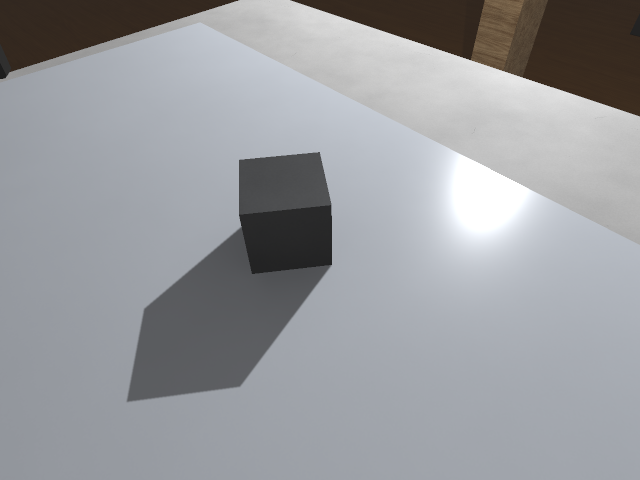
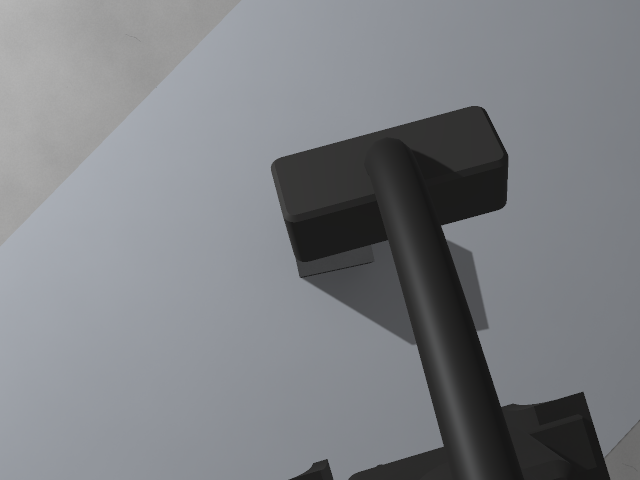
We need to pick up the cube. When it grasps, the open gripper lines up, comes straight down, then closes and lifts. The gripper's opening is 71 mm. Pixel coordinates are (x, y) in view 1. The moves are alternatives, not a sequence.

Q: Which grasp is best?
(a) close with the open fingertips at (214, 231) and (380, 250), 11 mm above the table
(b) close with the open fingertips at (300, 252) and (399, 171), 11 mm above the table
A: (a)

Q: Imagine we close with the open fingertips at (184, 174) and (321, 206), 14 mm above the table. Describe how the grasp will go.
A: A finger hits the cube on the way in.

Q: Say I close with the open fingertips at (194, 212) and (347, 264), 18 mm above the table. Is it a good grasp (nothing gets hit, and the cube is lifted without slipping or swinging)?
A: No

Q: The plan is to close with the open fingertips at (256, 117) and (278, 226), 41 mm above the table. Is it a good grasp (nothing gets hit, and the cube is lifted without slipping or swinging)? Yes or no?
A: No

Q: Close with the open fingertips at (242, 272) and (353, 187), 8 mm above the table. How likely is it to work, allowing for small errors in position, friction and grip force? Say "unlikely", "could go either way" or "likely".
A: likely

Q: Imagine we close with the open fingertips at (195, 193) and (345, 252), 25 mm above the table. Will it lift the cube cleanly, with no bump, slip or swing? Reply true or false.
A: false

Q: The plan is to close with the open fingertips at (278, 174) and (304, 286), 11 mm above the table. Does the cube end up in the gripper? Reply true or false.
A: true

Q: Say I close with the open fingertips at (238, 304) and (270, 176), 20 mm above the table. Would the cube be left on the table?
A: No

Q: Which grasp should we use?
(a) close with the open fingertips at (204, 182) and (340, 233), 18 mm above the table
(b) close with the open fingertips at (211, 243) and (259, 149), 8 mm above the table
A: (a)

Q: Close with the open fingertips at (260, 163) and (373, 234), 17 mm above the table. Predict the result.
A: It slips out as the fingers close.

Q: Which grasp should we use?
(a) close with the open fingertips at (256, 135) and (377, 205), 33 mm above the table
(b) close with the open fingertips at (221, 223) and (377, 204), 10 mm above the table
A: (b)
